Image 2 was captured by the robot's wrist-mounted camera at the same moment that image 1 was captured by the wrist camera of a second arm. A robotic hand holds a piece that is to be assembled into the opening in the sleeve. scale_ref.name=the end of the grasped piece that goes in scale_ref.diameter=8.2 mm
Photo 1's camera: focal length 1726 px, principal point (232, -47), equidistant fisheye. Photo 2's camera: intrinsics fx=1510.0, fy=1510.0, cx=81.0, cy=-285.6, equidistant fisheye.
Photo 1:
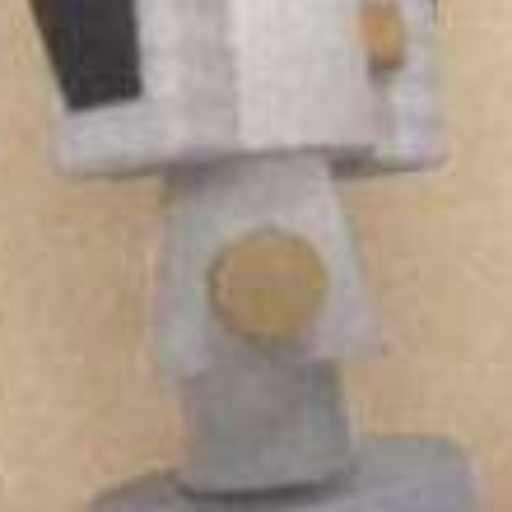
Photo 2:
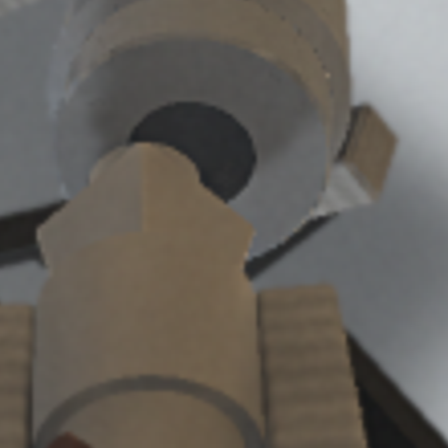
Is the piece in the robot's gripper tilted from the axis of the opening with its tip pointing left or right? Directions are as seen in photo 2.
Left

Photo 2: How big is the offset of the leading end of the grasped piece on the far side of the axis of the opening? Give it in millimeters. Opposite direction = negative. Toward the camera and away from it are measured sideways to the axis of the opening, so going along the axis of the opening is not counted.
+2.8

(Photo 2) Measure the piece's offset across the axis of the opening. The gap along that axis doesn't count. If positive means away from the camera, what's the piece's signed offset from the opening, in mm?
+2.8 mm
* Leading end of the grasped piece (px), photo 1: (268, 479)
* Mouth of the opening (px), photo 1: (271, 476)
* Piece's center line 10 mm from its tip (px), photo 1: (248, 274)
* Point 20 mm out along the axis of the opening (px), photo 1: (205, 86)
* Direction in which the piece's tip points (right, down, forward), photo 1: [0.10, 0.97, -0.21]
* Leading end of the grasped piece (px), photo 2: (144, 188)
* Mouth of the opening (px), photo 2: (190, 157)
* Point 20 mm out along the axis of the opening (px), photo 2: (165, 333)
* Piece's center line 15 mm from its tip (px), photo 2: (146, 317)
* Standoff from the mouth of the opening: 0.6 mm
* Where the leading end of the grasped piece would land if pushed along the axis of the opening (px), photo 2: (145, 184)
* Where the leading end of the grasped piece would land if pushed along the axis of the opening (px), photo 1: (270, 491)

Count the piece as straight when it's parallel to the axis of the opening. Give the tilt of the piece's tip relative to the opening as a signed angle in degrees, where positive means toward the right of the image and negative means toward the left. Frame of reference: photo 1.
-4°

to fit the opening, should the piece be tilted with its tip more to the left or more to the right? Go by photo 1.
right
